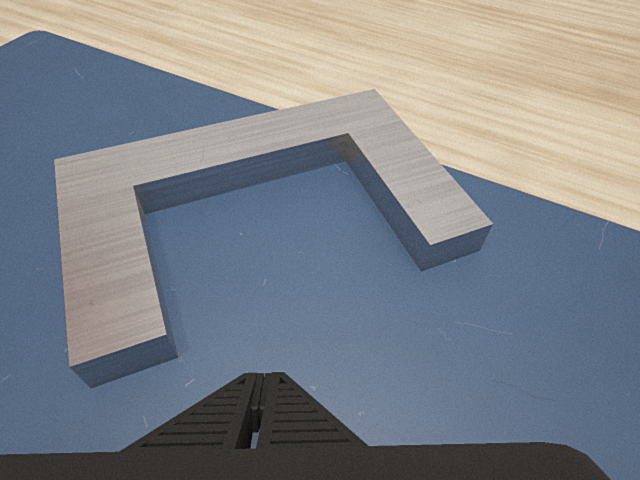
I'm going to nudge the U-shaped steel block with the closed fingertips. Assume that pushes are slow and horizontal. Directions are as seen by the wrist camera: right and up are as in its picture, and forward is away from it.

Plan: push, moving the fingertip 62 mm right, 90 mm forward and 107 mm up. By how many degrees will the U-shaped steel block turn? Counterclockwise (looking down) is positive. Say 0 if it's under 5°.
35

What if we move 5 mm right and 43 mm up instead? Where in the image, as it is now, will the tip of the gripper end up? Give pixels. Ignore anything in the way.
[281, 234]
